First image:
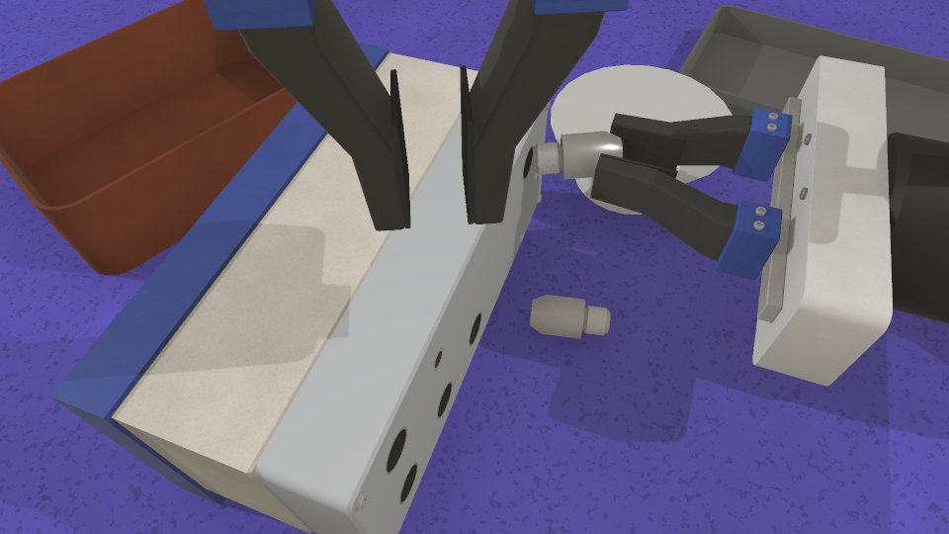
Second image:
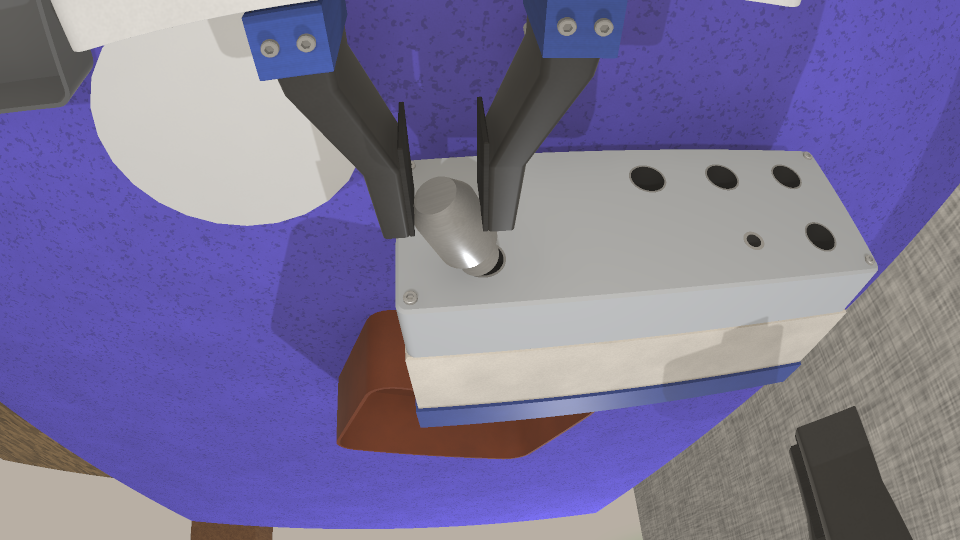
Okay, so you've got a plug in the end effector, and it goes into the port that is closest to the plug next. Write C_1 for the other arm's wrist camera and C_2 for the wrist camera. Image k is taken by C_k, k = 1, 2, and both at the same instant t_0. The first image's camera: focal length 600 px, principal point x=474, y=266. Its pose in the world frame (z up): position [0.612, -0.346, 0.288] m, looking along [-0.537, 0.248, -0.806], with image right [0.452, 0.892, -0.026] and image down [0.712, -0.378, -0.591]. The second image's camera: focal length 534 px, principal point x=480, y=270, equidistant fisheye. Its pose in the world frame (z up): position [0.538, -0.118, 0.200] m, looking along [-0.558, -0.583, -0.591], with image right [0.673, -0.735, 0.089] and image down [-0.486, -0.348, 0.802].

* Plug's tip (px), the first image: x=533, y=159
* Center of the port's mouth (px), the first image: x=528, y=163
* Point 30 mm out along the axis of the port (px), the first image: x=588, y=177
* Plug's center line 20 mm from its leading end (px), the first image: x=575, y=156
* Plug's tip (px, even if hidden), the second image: x=481, y=260
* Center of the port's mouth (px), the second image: x=482, y=258
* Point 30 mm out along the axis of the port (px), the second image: x=483, y=202
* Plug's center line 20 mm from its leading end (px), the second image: x=461, y=231
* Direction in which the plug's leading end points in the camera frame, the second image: [0.33, 0.45, 0.83]
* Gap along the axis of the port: 2.2 mm
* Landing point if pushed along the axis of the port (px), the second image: x=481, y=263
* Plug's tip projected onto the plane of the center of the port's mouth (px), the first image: x=528, y=158

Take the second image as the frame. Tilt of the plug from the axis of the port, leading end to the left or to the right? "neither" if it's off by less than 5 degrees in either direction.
Right

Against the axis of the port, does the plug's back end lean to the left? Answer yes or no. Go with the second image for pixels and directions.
Yes

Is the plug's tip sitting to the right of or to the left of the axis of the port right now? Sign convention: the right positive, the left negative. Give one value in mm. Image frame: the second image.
-0.6

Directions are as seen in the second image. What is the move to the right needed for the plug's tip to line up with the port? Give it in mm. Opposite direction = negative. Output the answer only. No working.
0.6

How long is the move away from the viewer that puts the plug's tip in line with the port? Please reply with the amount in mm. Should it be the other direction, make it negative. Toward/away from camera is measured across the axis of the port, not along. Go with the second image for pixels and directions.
2.3

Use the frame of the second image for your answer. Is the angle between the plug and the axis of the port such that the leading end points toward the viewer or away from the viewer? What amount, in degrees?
8 degrees away

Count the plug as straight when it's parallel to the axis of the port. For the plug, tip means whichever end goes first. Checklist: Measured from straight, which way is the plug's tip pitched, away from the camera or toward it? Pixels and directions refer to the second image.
The tip is pitched 8° away from the camera.
